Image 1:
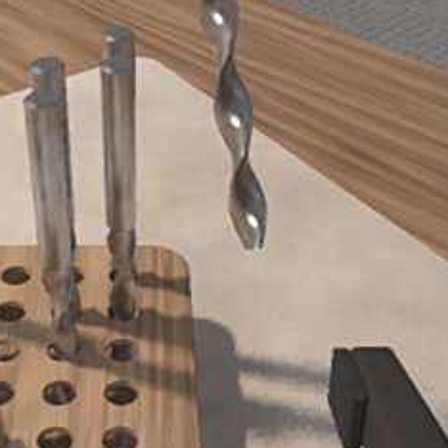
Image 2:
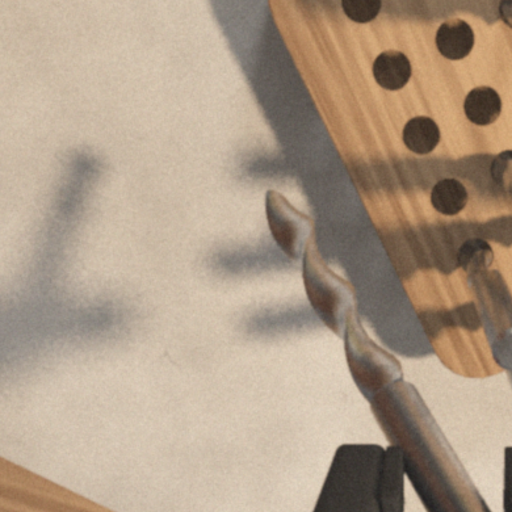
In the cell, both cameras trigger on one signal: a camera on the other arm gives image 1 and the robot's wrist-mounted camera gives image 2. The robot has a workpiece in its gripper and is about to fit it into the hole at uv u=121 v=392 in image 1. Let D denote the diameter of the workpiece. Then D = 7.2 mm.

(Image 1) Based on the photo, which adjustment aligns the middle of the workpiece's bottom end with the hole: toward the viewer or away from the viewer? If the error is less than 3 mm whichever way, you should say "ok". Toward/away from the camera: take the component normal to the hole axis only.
away
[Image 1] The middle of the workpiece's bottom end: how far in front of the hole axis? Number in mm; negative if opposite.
4.0
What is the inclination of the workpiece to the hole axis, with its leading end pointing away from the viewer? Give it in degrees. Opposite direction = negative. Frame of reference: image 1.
-31
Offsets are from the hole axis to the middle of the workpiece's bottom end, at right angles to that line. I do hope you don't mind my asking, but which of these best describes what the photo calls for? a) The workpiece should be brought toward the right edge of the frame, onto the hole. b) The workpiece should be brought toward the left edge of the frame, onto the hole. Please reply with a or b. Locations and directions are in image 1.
b
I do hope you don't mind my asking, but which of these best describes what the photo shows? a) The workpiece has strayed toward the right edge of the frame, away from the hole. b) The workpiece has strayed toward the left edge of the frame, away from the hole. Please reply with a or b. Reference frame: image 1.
a
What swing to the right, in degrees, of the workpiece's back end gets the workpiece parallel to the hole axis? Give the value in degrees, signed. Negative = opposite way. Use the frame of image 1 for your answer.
11
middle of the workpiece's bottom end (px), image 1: (253, 247)
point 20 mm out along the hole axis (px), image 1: (119, 328)
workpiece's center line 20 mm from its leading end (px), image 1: (237, 141)
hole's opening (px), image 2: (421, 135)
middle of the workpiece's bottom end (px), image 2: (278, 204)
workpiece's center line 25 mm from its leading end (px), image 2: (331, 293)
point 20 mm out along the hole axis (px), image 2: (425, 147)
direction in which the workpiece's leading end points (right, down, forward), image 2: [-0.42, -0.69, 0.59]
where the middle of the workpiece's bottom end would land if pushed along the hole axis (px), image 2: (297, 165)
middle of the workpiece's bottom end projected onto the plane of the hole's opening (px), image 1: (237, 410)
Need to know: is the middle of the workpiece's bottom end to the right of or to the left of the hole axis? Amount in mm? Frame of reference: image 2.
26.1 mm left
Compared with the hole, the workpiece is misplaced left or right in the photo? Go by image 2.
Left
